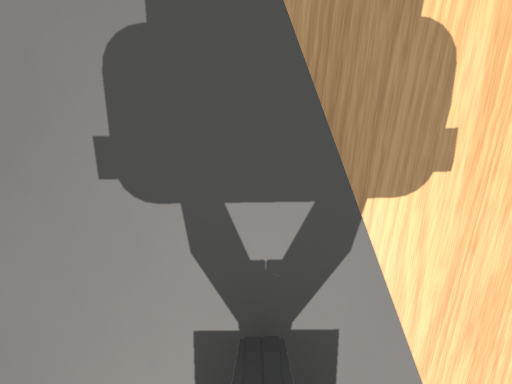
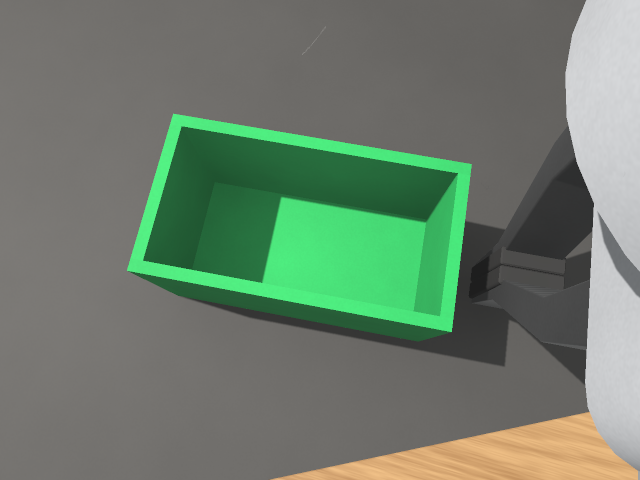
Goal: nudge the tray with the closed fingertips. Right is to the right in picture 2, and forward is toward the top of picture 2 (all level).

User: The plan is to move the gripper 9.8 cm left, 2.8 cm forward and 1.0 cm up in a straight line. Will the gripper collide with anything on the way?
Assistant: Yes.
